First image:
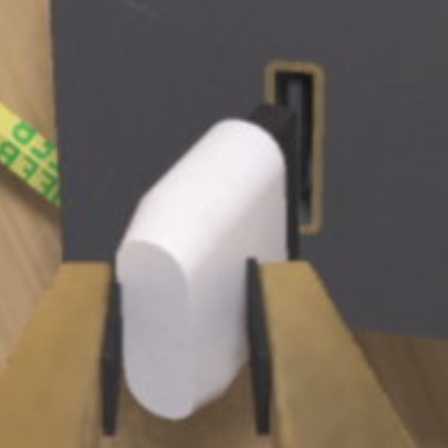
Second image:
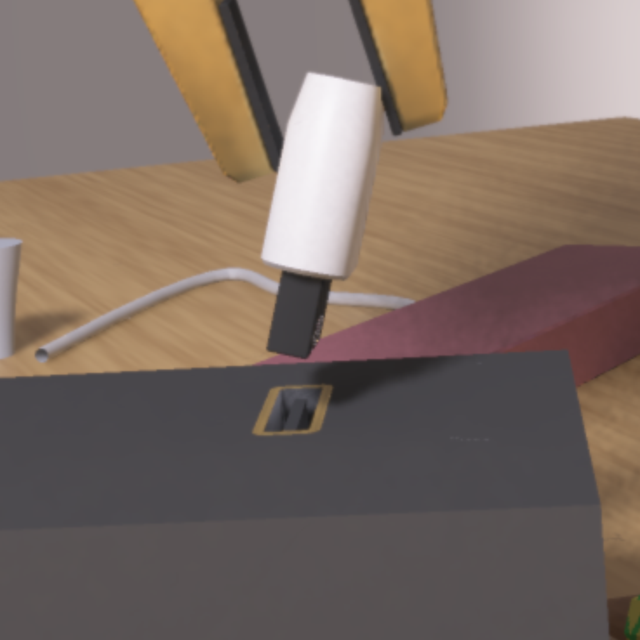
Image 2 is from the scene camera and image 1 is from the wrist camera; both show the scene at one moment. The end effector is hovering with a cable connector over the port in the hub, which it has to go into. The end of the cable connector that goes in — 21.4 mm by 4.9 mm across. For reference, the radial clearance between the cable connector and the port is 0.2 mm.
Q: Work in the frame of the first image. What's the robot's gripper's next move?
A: Tilt the cable connector's rear end 12.5° right and 10.1° toward the camera, pivoting on its leading end. Shift the cable connector 1.0 mm toward the camera. Then guide it straight in.
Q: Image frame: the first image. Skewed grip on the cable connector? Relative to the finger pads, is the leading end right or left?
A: right
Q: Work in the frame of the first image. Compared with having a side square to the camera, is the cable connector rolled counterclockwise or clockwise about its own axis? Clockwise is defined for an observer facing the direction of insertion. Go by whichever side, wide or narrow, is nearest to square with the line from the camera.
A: counterclockwise
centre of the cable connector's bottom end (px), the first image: x=281, y=180
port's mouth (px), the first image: x=293, y=148
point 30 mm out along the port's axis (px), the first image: x=249, y=268
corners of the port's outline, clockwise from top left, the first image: x=274, y=69, x=314, y=72, x=311, y=225, x=272, y=221
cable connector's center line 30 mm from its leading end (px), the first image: x=163, y=322
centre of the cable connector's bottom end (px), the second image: x=293, y=345
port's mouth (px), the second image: x=294, y=408
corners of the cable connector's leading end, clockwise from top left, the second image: x=281, y=332, x=320, y=340, x=307, y=360, x=265, y=351
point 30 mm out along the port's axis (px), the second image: x=276, y=154
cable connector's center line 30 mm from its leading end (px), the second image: x=344, y=95
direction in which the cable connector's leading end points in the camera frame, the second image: [-0.20, 0.98, -0.02]
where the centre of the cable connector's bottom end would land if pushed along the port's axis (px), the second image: x=298, y=406
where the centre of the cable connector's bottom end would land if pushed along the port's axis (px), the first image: x=290, y=154
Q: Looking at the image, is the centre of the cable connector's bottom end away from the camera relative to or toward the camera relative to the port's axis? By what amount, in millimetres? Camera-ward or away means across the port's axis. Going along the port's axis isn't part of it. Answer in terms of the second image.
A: away, 0.9 mm
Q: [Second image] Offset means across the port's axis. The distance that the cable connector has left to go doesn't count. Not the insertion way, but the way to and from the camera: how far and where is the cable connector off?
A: 0.9 mm too far from the camera
